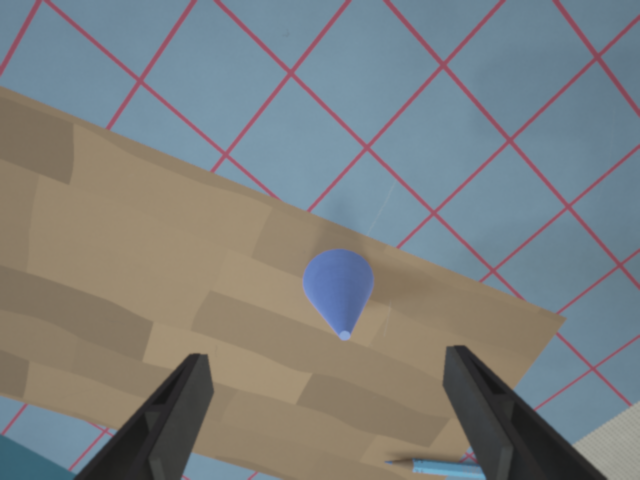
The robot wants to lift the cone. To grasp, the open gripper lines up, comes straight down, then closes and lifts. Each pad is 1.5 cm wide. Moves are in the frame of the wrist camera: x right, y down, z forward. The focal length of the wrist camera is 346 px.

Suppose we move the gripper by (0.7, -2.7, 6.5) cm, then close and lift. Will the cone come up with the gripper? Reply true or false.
false

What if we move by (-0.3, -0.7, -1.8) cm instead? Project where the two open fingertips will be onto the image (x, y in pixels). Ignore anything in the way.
(176, 373) and (455, 364)

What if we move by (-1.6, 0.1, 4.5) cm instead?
(207, 335) and (370, 330)
